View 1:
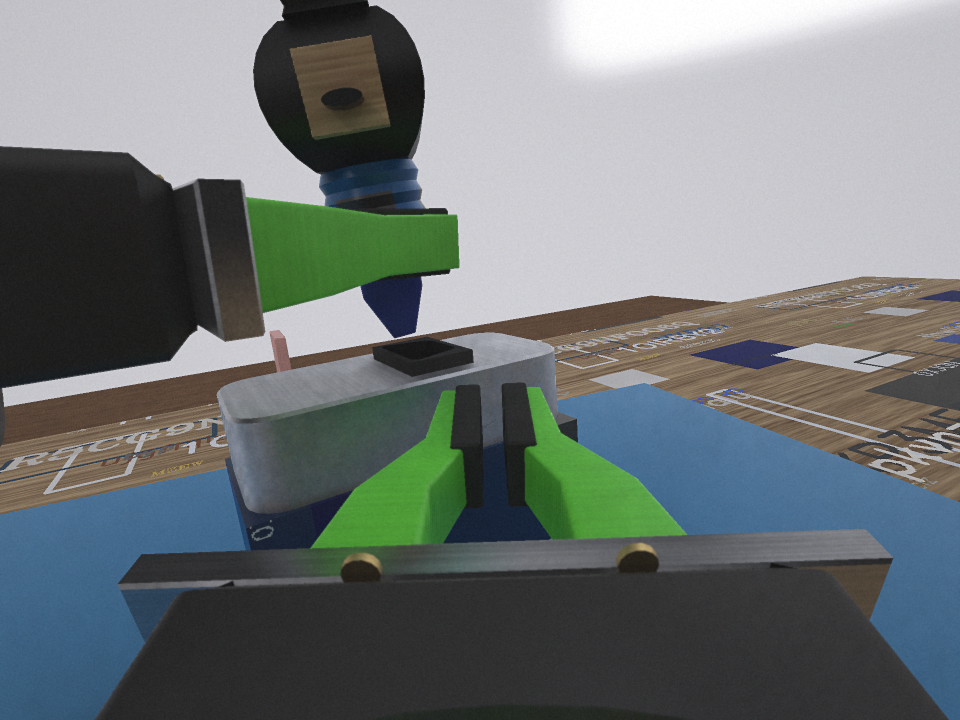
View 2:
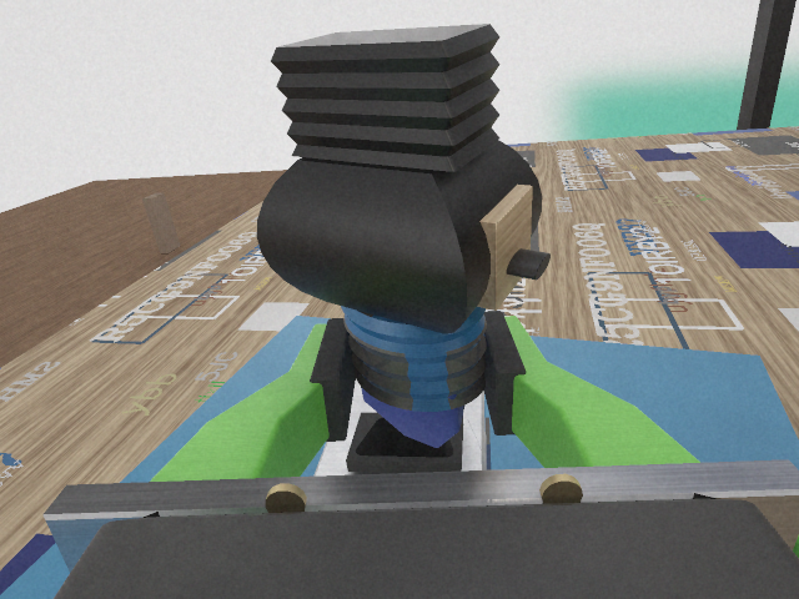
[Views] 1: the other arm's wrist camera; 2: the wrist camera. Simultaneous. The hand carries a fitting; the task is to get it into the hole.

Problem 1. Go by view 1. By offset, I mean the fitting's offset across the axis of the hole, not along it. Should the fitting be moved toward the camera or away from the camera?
away from the camera

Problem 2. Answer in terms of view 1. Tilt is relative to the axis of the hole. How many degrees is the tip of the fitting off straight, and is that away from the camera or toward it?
3.1°, away from the camera

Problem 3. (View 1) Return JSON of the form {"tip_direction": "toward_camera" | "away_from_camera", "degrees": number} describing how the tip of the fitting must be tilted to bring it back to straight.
{"tip_direction": "toward_camera", "degrees": 3.1}

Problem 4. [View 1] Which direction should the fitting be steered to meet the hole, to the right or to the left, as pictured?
It should be steered to the right.

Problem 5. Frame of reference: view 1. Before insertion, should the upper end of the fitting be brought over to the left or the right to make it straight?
right

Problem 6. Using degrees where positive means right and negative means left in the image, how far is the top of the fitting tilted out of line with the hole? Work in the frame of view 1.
-5.7°
